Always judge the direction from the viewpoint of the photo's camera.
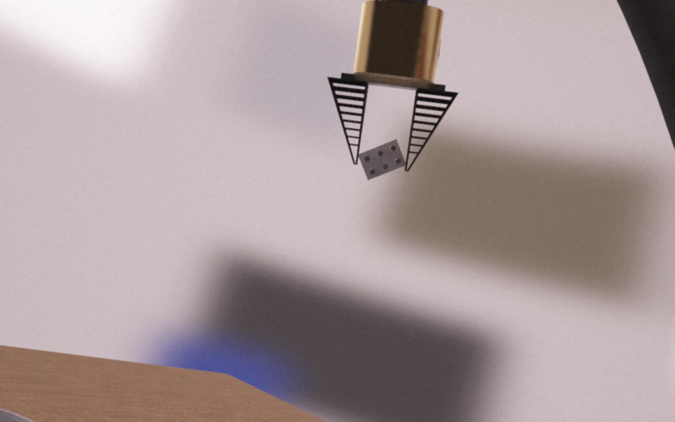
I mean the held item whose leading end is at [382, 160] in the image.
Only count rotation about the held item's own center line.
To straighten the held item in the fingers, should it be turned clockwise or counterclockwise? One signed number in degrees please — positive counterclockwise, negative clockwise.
-29.3
